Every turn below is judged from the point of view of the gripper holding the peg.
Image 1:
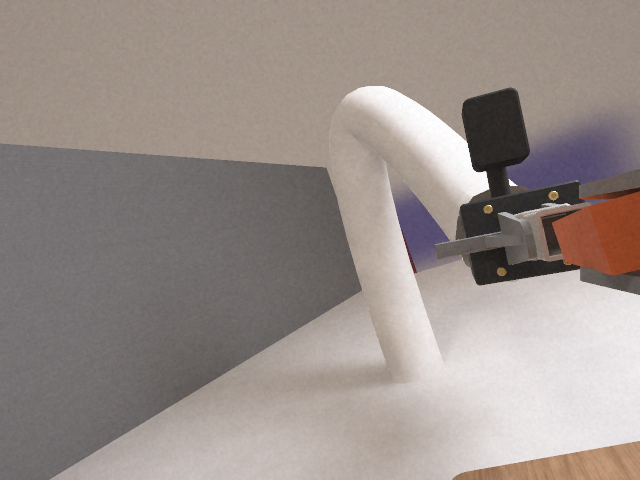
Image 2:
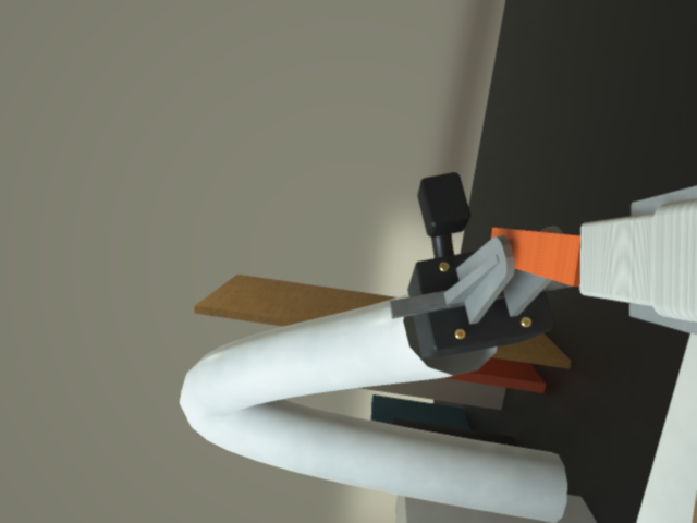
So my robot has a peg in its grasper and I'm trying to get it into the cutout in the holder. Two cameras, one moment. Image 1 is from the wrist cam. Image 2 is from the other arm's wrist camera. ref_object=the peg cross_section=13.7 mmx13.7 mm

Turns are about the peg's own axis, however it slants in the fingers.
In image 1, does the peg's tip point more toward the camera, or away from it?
Away
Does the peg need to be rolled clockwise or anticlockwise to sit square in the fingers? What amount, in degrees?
Clockwise, 16°
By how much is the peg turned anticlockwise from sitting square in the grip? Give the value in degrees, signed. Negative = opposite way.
16
